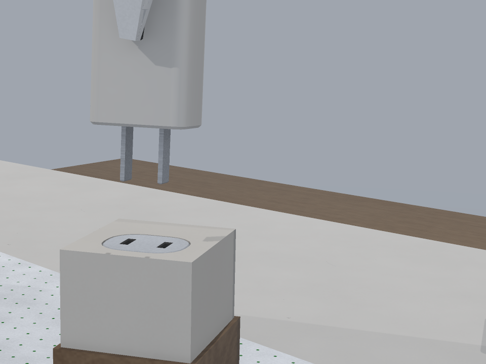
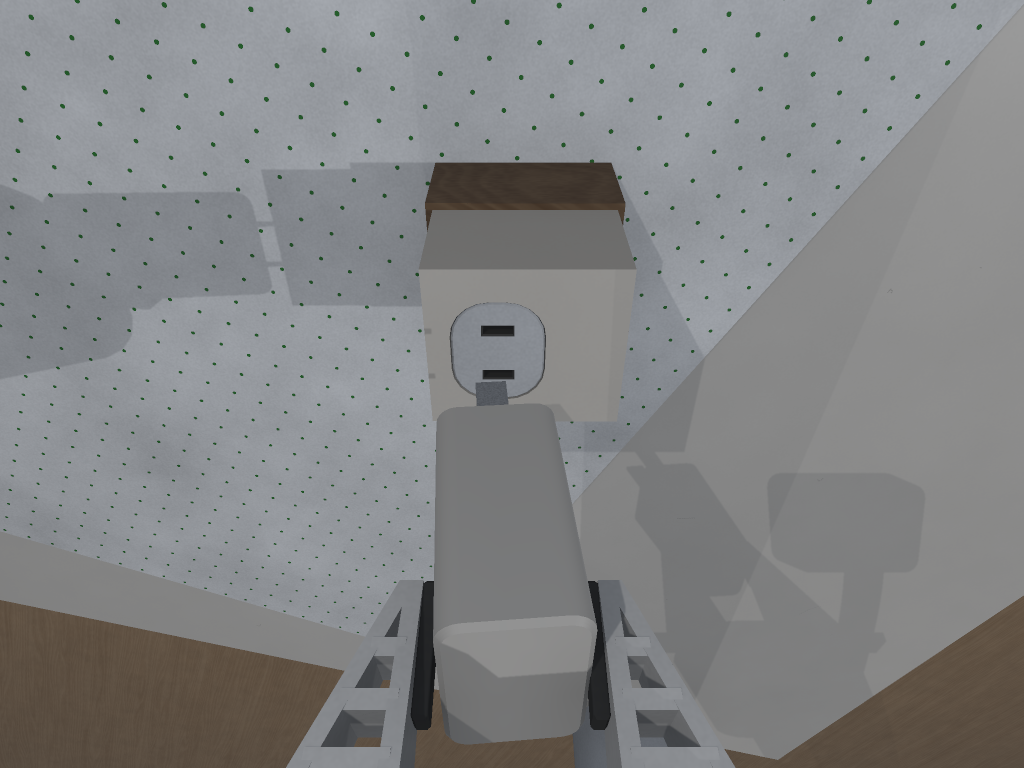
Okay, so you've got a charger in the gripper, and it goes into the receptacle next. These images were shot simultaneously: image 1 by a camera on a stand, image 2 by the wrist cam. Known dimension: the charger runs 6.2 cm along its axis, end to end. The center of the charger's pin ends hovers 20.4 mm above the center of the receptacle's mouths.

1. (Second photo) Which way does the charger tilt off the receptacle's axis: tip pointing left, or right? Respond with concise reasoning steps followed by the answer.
Tip at (491, 407)
50 mm back along its center line: (509, 613)
If it were straight, that would be at (483, 614)
The difference has a component of 25.7 px right
At about 6.5 px/mm, that's 25.7 / 6.5 = 4.0 mm
Its rear end leans asin(4.0 / 50) = 5° that way, so its tip points left
Answer: Left
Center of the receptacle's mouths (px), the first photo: (146, 243)
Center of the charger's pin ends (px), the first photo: (144, 181)
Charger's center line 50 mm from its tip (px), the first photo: (149, 23)
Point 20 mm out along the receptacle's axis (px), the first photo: (146, 182)
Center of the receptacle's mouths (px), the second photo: (498, 353)
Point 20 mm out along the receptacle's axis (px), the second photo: (496, 407)
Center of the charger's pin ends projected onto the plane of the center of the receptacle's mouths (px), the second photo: (493, 352)
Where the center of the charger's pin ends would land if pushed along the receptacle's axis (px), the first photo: (144, 244)
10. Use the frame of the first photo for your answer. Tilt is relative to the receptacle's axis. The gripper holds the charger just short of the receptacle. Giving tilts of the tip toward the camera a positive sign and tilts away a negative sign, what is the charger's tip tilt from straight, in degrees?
+4°
